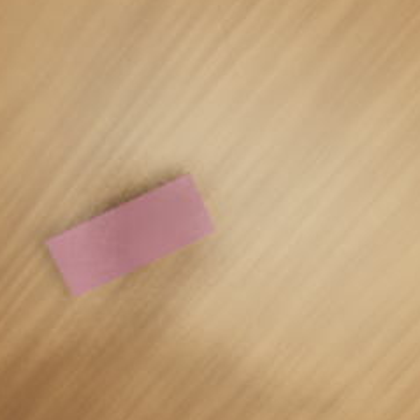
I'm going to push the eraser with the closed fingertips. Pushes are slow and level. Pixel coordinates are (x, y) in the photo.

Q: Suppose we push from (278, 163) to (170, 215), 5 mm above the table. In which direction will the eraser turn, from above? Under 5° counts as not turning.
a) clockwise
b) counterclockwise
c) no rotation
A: c
